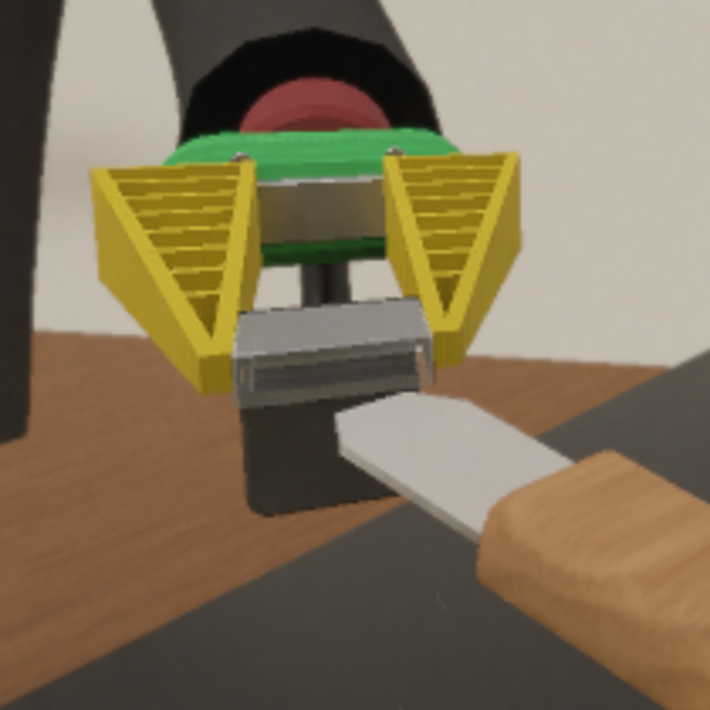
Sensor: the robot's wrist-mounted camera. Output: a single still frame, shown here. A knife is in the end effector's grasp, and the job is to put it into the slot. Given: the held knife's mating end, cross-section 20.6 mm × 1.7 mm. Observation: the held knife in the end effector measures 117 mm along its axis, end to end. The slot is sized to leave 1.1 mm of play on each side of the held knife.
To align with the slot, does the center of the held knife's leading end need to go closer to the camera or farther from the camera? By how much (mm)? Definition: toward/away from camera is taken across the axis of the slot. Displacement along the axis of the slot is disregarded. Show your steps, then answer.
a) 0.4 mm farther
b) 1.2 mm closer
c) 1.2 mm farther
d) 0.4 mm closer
Tip at [372, 404], slot at [336, 372]
Gap along the axis ≈ 14.1 mm
Pushed straight in, it lands at [367, 374]
Its miss has a component of 7.2 px farther from the camera
Scale that way ≈ 6.09 px/mm
Offset = 7.2 / 6.09 = 1.2 mm
Answer: b
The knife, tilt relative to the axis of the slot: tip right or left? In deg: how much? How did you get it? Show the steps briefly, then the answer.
Tip at [372, 404]
50 mm back along its center line: [618, 556]
If it were straight, that would be at [395, 557]
The difference has a component of 231.1 px right
At about 9.04 px/mm, that's 231.1 / 9.04 = 25.6 mm
Its tail end leans asin(25.6 / 50) = 31° that way, so its tip points left
Answer: left, 31°
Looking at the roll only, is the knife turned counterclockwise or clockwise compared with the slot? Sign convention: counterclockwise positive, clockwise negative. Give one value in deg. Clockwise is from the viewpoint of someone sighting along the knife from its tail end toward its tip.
-4
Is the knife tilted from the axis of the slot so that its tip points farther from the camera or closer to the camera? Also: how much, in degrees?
closer, 15°
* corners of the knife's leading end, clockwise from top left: [335, 413], [406, 391], [406, 396], [335, 418]
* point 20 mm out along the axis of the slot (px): [340, 416]
